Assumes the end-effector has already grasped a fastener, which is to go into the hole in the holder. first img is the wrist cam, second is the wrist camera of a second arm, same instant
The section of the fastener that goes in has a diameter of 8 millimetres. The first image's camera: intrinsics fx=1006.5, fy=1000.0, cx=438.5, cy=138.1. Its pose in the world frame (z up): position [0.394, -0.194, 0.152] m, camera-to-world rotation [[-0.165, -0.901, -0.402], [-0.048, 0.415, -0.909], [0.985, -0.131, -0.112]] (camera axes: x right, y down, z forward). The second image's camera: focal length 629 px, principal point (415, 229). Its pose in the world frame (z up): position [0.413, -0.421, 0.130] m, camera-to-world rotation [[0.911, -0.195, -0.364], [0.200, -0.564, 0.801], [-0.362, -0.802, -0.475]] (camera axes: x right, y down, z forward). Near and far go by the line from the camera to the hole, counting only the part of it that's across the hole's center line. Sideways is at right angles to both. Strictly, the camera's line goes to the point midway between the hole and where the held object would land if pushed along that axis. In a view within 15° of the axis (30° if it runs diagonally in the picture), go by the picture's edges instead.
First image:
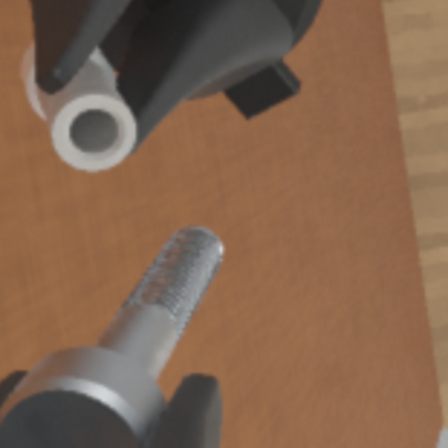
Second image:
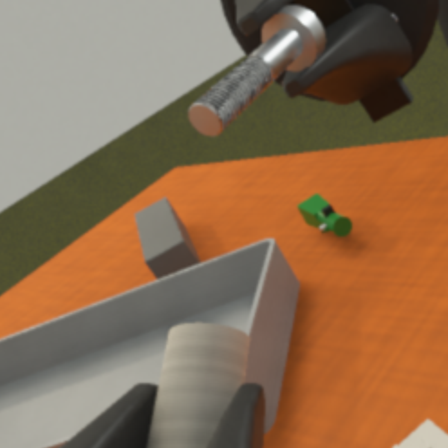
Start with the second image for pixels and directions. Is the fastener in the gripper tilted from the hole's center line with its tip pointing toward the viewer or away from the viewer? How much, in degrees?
15° toward
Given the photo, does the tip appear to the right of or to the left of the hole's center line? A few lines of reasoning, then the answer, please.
Tip at (204, 120), hole at (210, 336)
Gap along the axis ≈ 45.4 mm
Pushed straight in, it lands at (163, 330)
Its miss has a component of 47.4 px to the left
Scale that way ≈ 6.01 px/mm
Offset = 47.4 / 6.01 = 7.9 mm
=> Left
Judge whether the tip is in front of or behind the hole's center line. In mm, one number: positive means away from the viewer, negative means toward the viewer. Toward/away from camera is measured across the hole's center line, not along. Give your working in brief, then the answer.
The second image: tip at (204, 120), hole at (210, 336)
The first image: tip at (195, 250), hole at (94, 133)
Let g be the gap along the axis, d the offset away from the second image's camera, and s the offset to the right in the second image
s ≈ -7.9 mm
In the second image it looks 43.5 mm out along the axis: 0.95 g - 0.3 d - 0.01 s = 43.5
In the first image it looks 5.2 mm across the axis (right is positive): -0.78 d - 0.62 s = 5.2
Solving: g = 45.6 mm, d = -0.4 mm
=> -0.4
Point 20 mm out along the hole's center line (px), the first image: (113, 170)
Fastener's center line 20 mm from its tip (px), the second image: (250, 78)
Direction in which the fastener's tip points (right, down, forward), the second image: [-0.29, 0.62, -0.73]
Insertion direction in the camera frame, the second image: [0.00, 0.88, -0.47]
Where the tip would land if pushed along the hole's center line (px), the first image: (137, 149)
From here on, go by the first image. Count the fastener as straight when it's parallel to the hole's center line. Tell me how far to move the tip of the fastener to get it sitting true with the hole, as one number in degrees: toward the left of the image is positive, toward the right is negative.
25°
